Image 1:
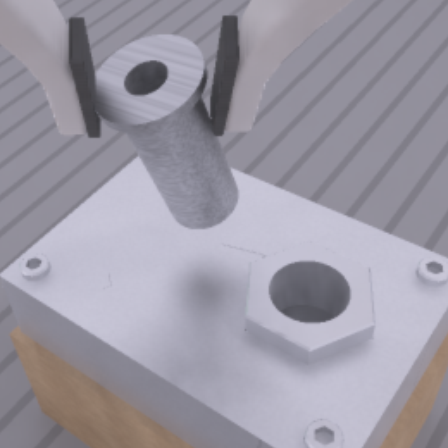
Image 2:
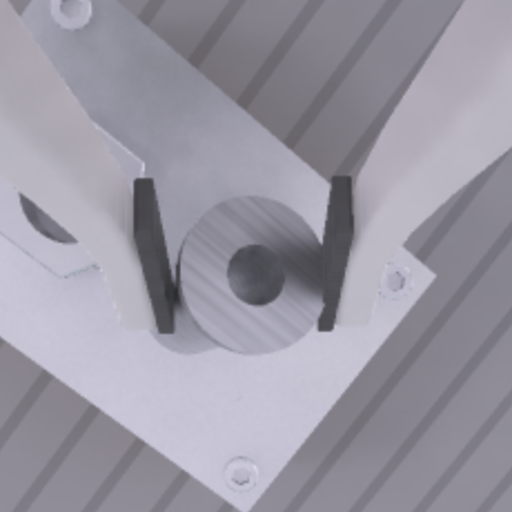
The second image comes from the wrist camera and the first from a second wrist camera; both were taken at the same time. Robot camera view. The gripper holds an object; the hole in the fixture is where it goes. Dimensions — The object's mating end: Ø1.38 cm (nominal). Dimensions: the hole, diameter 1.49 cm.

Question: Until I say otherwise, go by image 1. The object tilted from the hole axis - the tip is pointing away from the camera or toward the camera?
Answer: Away
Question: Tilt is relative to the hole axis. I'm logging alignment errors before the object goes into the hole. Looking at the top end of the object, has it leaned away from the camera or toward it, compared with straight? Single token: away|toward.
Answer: toward
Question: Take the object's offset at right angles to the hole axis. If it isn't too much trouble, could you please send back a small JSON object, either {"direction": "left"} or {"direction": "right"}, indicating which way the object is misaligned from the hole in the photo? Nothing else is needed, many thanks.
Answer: {"direction": "left"}
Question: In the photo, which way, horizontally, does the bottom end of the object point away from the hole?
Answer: Right
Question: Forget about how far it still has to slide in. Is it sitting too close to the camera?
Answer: No
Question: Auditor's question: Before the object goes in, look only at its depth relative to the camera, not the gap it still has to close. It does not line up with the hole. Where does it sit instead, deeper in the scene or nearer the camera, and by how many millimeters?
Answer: Deeper in the scene, 15.4 mm
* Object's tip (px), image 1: (204, 199)
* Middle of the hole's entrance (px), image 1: (309, 290)
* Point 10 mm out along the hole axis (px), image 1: (313, 254)
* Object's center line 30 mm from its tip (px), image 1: (153, 94)
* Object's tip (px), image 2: (187, 310)
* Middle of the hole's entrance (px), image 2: (67, 195)
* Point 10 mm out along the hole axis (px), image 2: (59, 191)
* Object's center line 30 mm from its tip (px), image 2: (246, 280)
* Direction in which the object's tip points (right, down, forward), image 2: [-0.33, -0.05, 0.94]
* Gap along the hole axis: 8.6 mm
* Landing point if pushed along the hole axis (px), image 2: (186, 306)
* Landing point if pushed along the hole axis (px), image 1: (205, 230)
